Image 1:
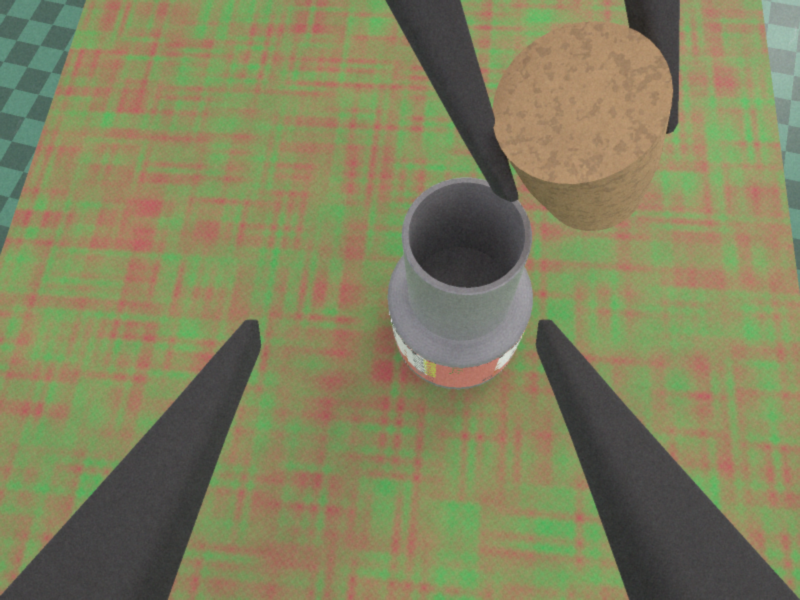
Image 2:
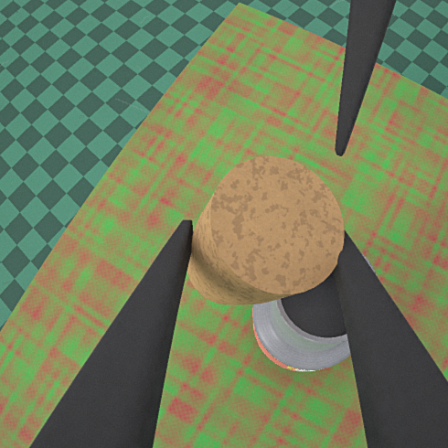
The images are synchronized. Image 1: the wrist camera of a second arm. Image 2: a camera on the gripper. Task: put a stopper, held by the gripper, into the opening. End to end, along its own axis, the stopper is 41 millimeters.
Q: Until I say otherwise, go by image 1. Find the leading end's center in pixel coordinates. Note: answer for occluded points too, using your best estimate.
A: x=593, y=182

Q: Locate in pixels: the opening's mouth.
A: x=466, y=233

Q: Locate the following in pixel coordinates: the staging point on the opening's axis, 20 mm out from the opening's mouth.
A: x=470, y=194

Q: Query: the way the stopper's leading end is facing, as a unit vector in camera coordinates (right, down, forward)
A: [0.36, 0.18, 0.91]

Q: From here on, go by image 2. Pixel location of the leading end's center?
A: x=226, y=263

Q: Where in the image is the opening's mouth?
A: x=327, y=290

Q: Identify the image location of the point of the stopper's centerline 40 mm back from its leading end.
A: x=278, y=224

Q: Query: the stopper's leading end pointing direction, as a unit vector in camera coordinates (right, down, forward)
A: [-0.34, 0.32, 0.88]

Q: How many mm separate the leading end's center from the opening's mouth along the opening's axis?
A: 10.9 mm

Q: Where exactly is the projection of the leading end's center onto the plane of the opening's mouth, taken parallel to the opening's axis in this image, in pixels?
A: x=229, y=272

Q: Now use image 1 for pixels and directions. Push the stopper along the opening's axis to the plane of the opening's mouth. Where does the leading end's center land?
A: x=583, y=204

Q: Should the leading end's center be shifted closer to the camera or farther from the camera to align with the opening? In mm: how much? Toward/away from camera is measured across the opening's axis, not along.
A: Closer, 16.9 mm

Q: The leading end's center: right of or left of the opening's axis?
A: Right

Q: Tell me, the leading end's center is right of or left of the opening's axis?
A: Right

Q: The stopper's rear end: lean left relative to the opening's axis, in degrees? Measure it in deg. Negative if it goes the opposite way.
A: 14

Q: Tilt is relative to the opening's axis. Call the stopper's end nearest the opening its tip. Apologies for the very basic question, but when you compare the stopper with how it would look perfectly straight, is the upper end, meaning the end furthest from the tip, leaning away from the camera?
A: No

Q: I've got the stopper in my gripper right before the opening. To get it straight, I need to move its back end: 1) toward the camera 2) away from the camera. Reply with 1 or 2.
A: 2

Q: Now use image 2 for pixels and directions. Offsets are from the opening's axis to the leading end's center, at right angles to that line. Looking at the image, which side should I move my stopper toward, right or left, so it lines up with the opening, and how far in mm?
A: Right, 30.9 mm

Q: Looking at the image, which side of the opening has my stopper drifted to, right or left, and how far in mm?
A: Left, 30.9 mm
